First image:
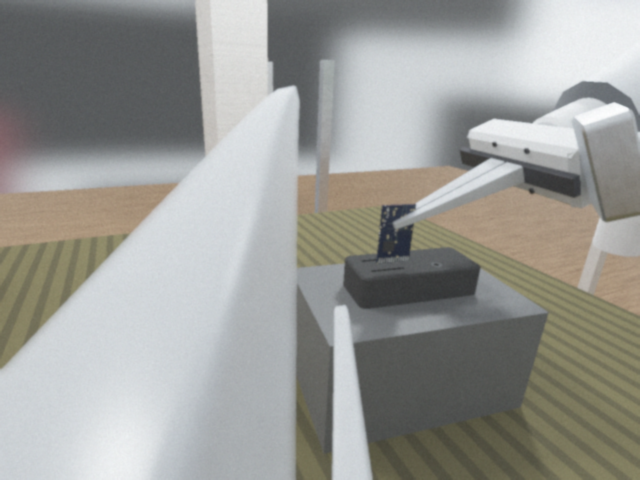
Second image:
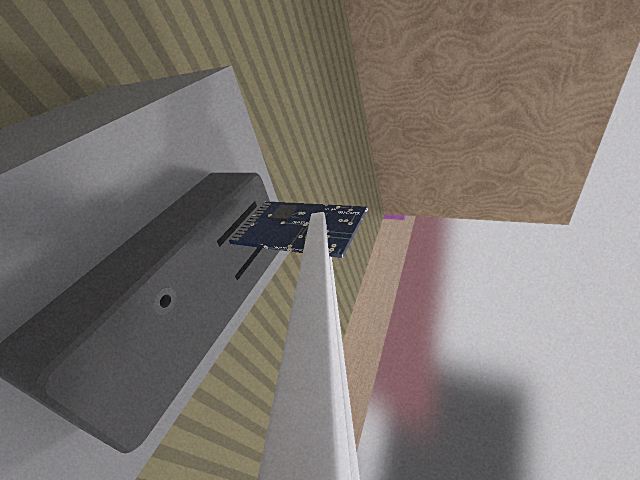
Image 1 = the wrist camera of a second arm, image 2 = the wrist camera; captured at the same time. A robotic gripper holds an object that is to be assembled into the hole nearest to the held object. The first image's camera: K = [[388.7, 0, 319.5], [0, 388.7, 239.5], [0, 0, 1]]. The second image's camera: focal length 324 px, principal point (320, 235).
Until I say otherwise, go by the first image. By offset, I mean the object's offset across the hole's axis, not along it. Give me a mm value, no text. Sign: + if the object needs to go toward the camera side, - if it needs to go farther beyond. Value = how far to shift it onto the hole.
-1.5

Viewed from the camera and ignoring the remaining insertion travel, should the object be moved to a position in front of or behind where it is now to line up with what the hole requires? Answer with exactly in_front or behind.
behind

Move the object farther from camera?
Yes

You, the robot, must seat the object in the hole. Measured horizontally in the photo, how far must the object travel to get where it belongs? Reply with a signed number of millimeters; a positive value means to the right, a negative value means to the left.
-2.9 mm
